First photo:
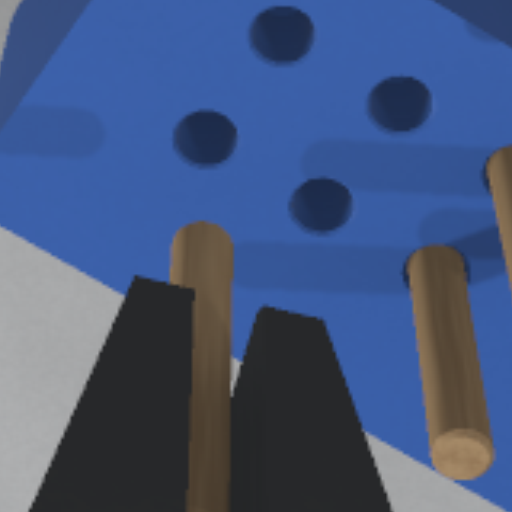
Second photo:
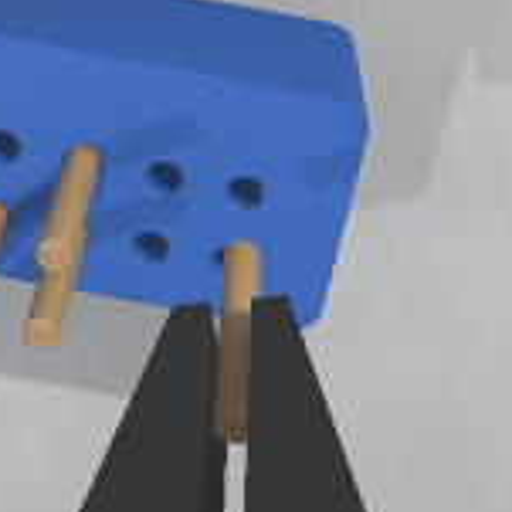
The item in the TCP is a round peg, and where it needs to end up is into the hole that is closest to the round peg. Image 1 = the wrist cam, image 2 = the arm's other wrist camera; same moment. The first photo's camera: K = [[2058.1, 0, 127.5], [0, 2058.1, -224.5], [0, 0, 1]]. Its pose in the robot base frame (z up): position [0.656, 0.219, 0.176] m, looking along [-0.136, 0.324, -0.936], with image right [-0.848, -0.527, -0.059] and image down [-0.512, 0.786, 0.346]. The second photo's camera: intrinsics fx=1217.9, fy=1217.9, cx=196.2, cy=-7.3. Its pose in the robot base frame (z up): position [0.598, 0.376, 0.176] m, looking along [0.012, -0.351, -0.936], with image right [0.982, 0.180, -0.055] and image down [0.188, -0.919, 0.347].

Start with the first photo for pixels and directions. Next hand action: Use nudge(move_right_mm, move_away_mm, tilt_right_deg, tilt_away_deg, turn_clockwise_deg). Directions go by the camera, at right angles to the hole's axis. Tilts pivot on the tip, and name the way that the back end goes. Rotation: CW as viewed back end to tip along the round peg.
nudge(0.0, -0.1, 0, 0, 0)
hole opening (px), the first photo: [206, 139]
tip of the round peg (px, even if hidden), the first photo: [202, 244]
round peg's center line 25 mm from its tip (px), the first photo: [193, 464]
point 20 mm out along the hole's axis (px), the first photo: [200, 280]
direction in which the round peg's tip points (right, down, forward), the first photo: [0.06, -0.35, 0.94]
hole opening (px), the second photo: [244, 194]
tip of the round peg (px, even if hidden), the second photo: [241, 254]
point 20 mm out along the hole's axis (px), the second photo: [241, 276]
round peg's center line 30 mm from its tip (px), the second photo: [235, 414]
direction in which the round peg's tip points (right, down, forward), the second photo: [0.06, -0.35, 0.94]
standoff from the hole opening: 15.2 mm
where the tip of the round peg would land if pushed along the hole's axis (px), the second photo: [244, 194]
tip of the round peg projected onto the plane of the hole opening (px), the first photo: [207, 140]
